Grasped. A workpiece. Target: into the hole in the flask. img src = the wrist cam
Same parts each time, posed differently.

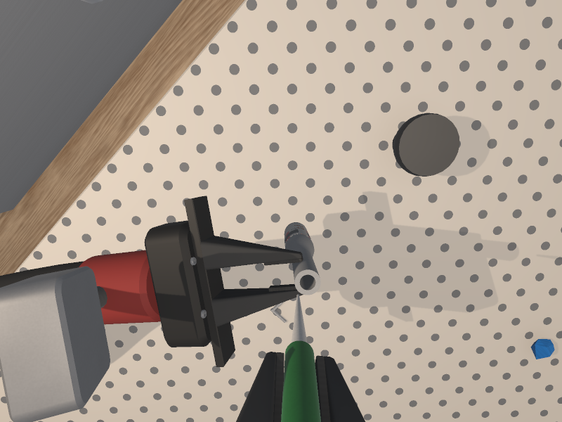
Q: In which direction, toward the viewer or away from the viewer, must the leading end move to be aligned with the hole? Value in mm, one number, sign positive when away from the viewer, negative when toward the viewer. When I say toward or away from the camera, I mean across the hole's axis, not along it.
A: 1.9

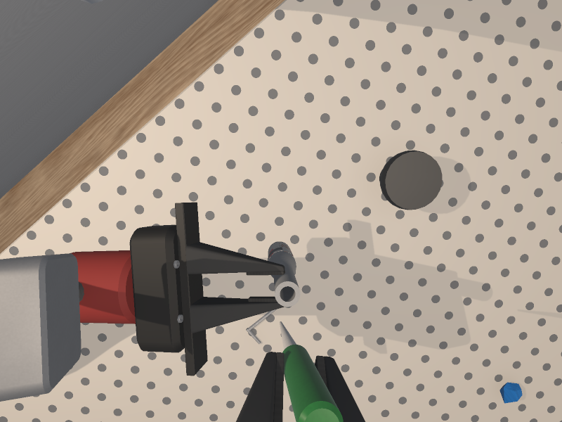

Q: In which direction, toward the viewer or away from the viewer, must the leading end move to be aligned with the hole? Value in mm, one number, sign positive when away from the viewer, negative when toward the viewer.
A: -5.9
